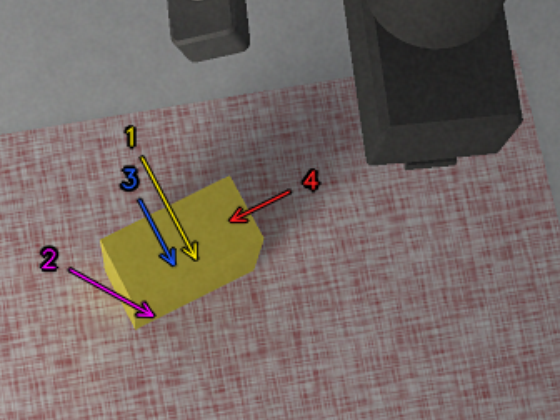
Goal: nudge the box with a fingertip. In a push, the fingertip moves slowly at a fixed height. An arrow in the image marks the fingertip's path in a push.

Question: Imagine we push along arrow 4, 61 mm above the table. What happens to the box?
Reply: It slides along with almost no turn.

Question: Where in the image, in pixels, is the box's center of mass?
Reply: (180, 255)

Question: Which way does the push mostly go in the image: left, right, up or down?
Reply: left
